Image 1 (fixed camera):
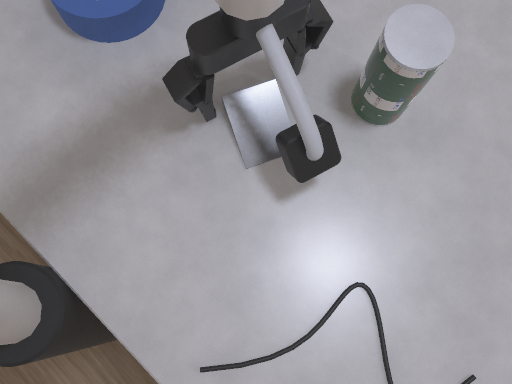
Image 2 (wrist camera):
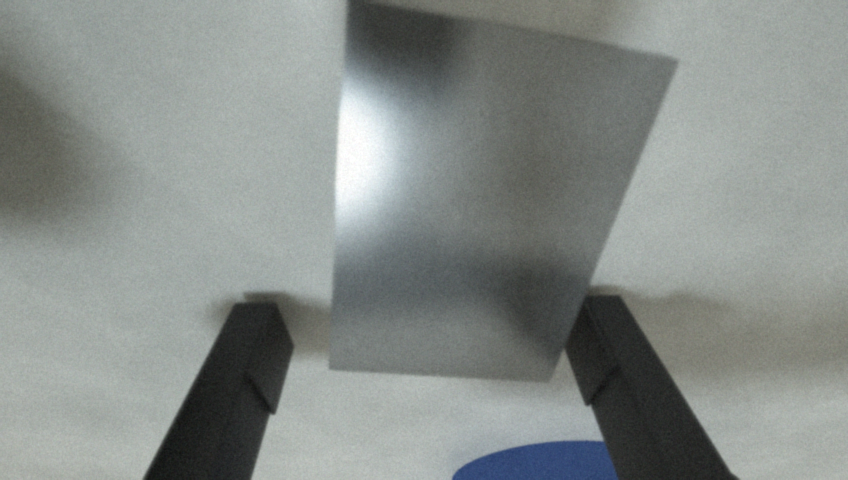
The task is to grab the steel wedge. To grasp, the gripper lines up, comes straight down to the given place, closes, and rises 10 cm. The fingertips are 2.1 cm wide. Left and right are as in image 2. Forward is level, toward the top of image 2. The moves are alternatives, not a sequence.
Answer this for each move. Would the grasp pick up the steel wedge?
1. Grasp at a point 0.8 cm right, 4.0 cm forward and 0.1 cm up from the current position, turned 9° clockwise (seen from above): Yes.
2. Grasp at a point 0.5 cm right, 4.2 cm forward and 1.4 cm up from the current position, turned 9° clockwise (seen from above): No.
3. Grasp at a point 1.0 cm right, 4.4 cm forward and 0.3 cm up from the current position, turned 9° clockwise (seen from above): Yes.
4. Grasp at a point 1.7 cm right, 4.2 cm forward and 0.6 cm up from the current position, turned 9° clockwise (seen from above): Yes.
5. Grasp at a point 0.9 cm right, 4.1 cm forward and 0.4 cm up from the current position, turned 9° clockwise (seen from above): Yes.
